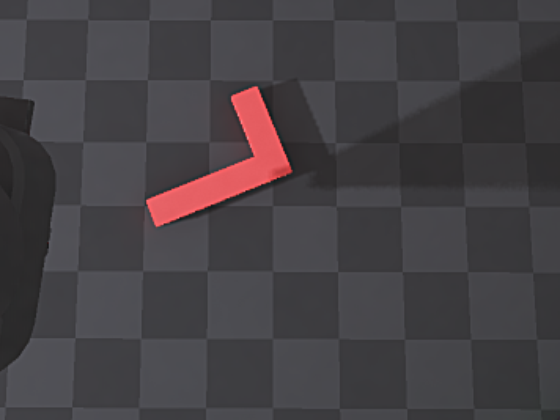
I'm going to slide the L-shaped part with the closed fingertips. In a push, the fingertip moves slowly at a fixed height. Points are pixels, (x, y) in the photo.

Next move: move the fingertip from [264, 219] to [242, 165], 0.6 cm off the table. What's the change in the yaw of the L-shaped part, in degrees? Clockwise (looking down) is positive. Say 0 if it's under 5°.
-23
